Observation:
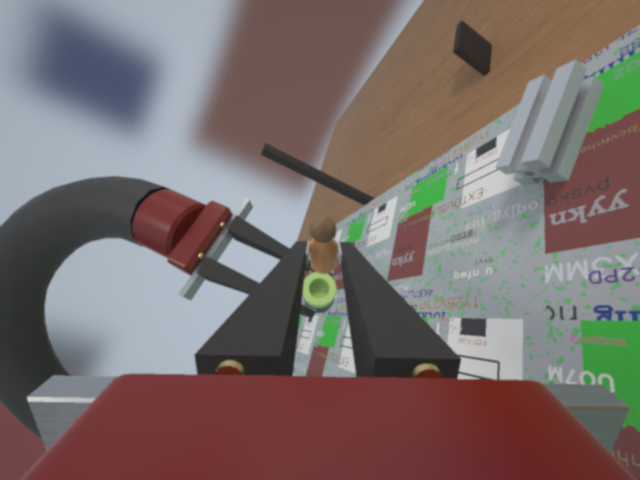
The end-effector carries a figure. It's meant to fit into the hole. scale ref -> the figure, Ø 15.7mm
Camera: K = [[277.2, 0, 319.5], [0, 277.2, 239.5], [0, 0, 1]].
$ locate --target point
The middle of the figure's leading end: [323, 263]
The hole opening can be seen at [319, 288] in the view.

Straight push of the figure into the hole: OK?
No. Tilt the figure's tail end 16.5 deg down in the image, pivoting on its leading end. Move the figure 2.8 mm left. Then push it straight in.
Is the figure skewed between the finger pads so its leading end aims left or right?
right
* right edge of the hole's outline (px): [329, 288]
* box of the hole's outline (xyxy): [308, 278, 329, 298]
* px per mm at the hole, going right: 1.2
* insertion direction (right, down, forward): [0.00, 0.40, 0.92]
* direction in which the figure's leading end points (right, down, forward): [0.03, 0.64, 0.77]
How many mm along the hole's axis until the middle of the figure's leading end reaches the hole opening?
Can't tell exactly when looking along the axis: roughly 54 to 77 mm. A side view would settle it.
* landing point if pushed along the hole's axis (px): [322, 288]
